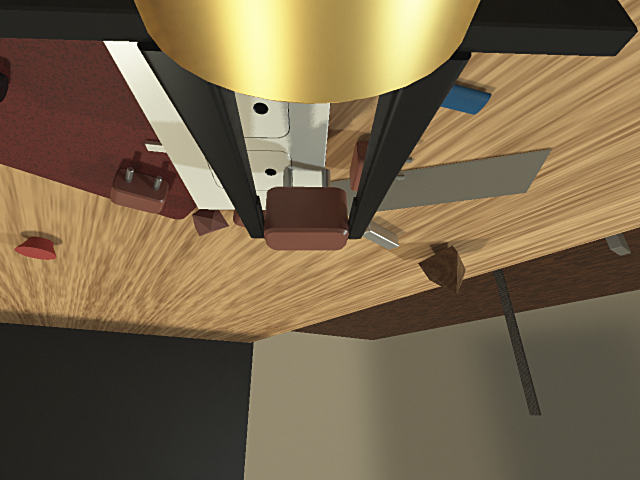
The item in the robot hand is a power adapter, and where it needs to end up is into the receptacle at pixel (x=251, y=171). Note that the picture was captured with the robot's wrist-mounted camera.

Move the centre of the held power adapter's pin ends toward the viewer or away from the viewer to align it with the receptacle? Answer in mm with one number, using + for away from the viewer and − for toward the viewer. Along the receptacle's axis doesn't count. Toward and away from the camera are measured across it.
5.0

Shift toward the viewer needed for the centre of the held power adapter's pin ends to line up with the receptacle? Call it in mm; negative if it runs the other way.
-5.0

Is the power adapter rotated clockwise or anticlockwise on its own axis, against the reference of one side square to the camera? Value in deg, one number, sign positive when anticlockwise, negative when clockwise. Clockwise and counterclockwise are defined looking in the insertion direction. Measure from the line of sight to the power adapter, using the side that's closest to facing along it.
0

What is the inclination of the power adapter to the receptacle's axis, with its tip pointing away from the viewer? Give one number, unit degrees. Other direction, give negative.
0

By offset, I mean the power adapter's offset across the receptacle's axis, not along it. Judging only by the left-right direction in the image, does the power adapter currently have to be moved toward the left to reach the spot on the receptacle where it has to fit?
Yes

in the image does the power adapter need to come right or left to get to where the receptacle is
left
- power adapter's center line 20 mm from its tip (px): (306, 204)
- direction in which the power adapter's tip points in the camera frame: [-0.01, -0.90, 0.44]

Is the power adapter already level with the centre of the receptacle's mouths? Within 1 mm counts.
yes
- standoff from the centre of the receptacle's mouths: 0.2 mm
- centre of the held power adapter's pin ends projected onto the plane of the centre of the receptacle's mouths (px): (306, 170)
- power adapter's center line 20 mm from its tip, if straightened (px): (306, 204)
